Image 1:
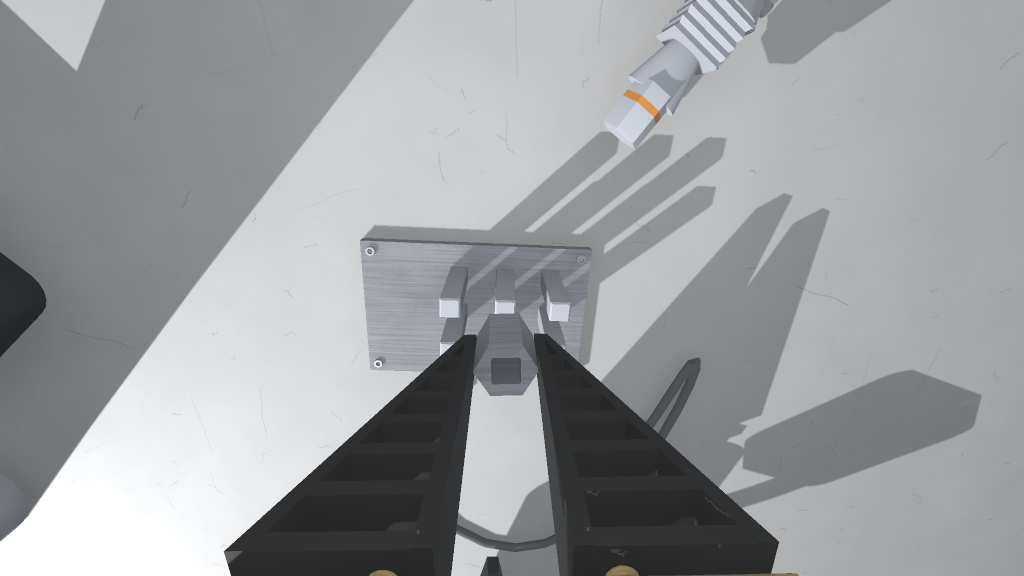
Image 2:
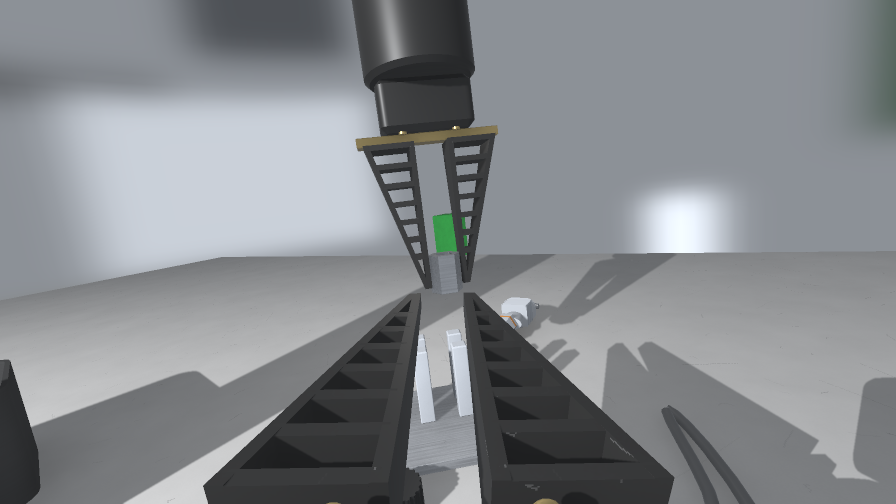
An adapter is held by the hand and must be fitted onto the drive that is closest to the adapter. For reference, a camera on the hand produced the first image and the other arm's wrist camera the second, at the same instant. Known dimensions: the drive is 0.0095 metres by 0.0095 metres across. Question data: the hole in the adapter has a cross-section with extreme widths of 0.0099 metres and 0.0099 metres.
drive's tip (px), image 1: (505, 310)
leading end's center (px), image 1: (504, 335)
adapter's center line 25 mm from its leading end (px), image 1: (506, 369)
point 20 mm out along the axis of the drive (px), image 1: (505, 330)
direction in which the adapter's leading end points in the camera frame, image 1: [-0.03, -0.35, 0.94]
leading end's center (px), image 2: (447, 290)
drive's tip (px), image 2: (453, 331)
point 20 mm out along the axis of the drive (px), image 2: (450, 304)
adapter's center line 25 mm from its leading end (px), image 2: (443, 254)
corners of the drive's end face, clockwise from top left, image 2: (447, 330), (458, 328), (459, 332), (448, 334)
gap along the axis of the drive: 0.0293 m
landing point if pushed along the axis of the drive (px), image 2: (452, 330)
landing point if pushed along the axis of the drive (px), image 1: (504, 305)

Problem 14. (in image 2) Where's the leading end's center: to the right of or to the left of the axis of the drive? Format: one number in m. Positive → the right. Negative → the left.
-0.0008

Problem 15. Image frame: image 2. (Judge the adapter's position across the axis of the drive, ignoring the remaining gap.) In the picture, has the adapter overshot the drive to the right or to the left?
It has overshot to the left.

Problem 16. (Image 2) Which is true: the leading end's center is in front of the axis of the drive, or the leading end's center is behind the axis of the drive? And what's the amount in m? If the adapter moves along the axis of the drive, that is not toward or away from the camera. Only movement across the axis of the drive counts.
behind, 0.0022 m

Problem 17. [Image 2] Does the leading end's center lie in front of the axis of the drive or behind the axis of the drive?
behind

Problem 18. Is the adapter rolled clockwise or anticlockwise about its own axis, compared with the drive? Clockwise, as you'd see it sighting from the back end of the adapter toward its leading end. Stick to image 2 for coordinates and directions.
anticlockwise

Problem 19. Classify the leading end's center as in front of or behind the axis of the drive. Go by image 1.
in front
